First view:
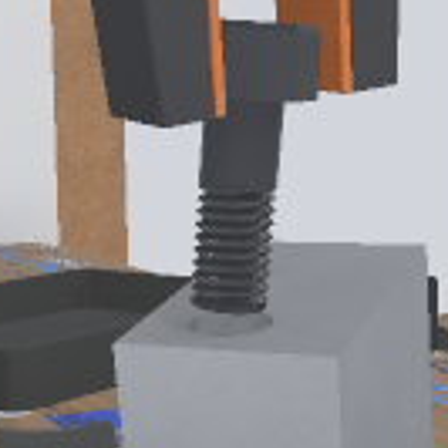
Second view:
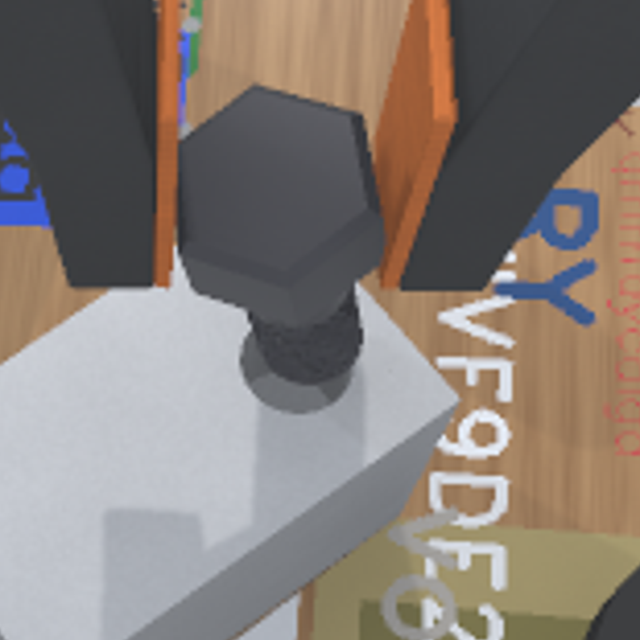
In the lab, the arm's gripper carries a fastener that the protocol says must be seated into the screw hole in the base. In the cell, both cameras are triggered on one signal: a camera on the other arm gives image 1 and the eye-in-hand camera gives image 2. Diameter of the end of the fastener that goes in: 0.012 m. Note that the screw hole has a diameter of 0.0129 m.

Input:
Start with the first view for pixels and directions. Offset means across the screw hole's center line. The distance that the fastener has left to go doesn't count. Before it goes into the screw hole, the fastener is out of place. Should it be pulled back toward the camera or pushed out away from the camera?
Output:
Pushed out

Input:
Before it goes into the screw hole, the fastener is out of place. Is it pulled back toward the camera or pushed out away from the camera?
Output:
Pulled back

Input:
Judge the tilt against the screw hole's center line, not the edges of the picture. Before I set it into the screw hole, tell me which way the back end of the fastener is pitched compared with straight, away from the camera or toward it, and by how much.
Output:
Away from the camera by 6°

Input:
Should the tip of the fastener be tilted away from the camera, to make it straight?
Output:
Yes

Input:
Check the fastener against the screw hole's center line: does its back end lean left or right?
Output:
right

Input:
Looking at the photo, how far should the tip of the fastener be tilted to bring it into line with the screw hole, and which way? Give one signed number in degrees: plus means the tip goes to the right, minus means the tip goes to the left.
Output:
9°
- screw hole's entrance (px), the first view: (231, 322)
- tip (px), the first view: (228, 306)
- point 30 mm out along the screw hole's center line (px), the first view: (216, 128)
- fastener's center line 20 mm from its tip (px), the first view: (238, 173)
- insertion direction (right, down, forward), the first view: [0.10, 0.95, 0.28]
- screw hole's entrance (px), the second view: (296, 361)
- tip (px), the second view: (310, 338)
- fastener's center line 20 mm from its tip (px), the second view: (293, 270)
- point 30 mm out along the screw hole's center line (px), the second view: (322, 256)
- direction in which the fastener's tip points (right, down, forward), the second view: [0.26, 0.36, 0.90]
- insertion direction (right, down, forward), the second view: [0.08, 0.37, 0.93]
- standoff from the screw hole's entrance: 3.3 mm
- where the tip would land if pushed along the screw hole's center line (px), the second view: (307, 348)
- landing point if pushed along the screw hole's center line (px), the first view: (229, 327)

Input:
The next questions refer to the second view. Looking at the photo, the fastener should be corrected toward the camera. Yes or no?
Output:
Yes
